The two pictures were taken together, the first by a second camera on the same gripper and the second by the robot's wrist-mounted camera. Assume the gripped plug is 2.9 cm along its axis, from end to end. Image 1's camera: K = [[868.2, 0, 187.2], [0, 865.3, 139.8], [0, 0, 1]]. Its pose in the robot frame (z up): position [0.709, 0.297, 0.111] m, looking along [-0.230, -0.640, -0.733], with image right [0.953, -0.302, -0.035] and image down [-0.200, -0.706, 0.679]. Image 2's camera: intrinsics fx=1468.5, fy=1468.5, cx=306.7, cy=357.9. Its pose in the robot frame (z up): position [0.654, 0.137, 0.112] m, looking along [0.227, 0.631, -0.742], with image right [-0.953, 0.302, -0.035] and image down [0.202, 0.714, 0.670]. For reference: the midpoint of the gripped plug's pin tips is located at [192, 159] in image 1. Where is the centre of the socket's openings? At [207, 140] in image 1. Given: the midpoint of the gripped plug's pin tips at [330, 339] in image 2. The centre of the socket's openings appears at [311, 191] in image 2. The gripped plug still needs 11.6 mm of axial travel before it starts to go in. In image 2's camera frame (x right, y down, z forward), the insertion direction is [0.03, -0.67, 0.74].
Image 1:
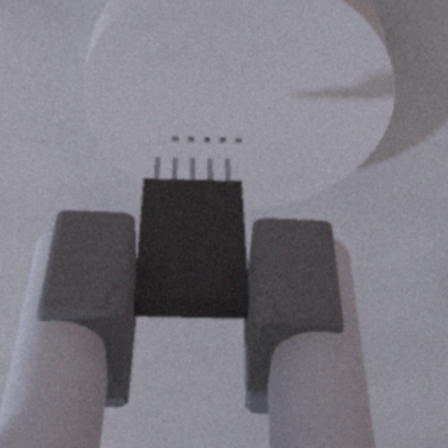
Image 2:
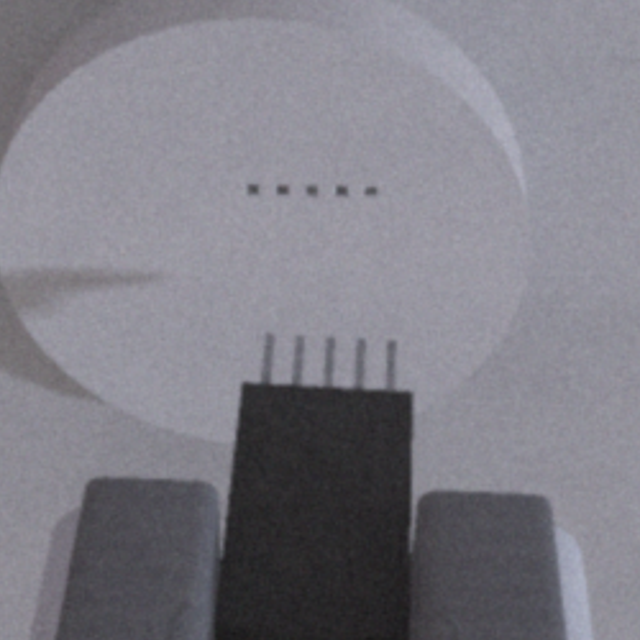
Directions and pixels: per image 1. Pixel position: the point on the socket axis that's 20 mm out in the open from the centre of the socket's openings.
[204, 233]
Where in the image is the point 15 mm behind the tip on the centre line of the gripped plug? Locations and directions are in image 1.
[192, 229]
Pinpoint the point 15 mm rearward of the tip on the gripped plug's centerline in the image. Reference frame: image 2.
[321, 483]
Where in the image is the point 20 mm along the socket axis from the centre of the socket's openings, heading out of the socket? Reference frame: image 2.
[302, 345]
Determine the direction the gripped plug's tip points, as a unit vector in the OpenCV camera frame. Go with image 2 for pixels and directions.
[0.06, -0.74, 0.66]
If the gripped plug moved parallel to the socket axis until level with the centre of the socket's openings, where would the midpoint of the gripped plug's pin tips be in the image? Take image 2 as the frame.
[333, 253]
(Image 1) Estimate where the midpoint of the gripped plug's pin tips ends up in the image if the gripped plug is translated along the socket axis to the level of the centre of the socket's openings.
[194, 108]
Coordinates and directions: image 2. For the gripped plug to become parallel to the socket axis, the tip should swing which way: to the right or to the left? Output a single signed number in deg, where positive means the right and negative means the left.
-1
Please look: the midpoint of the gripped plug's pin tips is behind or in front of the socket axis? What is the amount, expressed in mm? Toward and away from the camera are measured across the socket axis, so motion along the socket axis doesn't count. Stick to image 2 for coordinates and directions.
7 mm behind
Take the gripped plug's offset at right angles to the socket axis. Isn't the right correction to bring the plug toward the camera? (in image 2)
Yes
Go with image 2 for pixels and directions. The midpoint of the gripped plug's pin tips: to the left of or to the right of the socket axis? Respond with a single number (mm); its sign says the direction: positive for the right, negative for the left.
2
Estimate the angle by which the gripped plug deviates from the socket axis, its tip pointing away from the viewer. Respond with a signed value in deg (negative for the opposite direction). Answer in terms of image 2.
-6
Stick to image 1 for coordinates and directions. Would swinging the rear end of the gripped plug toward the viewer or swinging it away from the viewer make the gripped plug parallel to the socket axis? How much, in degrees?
6° away
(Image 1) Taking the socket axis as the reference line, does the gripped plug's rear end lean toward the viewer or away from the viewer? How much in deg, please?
6° toward
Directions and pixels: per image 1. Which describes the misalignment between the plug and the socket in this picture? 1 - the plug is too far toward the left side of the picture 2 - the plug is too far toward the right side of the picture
1
